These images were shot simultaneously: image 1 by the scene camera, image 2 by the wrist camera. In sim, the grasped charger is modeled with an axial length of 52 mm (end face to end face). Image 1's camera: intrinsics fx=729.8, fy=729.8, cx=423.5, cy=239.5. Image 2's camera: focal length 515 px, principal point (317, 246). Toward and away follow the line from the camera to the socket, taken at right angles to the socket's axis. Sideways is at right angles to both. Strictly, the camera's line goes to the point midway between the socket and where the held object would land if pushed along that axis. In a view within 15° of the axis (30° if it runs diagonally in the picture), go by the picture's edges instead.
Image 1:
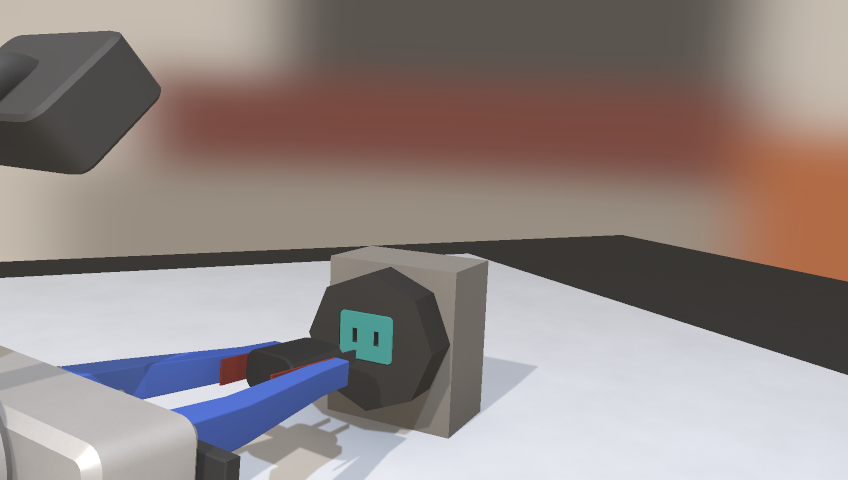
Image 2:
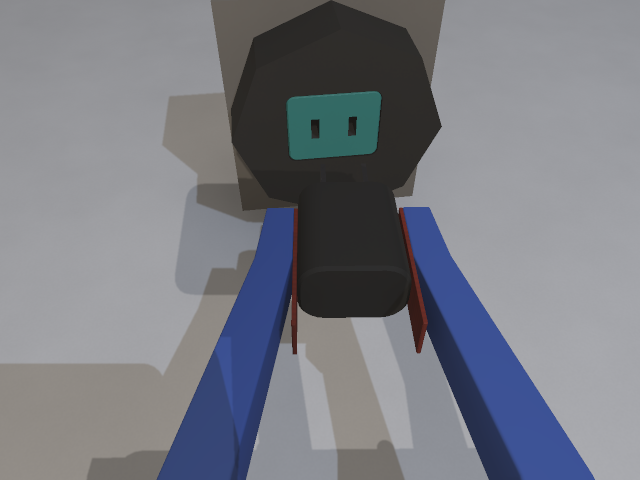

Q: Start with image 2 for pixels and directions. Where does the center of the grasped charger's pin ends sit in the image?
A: (342, 171)

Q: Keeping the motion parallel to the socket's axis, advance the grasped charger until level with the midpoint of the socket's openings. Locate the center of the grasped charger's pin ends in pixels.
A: (333, 136)

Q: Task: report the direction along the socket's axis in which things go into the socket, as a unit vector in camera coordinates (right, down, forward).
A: [-0.12, -0.72, 0.68]

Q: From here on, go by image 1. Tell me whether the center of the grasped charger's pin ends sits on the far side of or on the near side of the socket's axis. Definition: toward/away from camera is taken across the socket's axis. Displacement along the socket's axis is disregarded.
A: Far side

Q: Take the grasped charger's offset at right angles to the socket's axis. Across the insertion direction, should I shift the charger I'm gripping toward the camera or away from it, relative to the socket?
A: I should shift it toward the camera.

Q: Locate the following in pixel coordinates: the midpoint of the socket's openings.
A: (365, 337)

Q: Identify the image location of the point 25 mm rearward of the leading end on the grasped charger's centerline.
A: (310, 362)

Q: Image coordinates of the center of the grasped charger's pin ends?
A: (344, 353)

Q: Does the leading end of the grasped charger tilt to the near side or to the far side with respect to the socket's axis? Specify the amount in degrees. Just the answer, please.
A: Near side, 3.3 degrees

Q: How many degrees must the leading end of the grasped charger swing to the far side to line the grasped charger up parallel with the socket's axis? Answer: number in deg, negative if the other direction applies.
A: 3.3

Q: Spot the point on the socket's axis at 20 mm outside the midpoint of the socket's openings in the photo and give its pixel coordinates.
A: (344, 346)

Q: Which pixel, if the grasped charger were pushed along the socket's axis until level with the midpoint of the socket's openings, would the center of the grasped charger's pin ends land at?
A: (365, 343)

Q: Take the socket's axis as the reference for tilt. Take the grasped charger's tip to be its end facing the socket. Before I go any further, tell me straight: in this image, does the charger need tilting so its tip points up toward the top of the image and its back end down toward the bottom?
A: Yes

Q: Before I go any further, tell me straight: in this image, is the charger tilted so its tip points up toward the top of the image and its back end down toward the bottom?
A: No

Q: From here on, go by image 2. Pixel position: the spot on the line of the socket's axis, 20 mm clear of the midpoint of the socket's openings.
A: (343, 163)

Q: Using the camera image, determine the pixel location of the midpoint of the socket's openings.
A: (333, 127)
